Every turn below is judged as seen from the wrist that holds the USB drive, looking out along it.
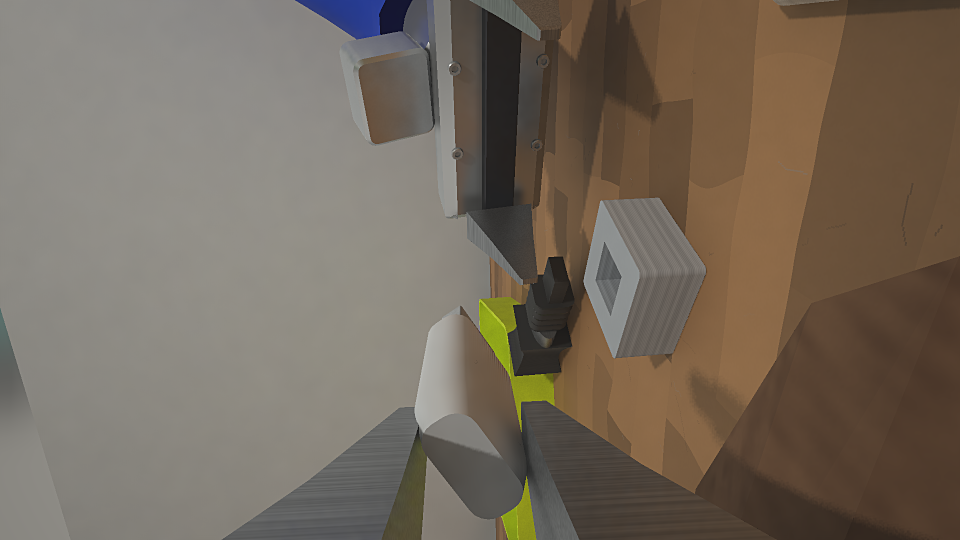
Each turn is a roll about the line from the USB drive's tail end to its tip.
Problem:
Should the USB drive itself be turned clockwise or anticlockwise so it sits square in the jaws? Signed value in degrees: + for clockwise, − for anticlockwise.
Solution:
32
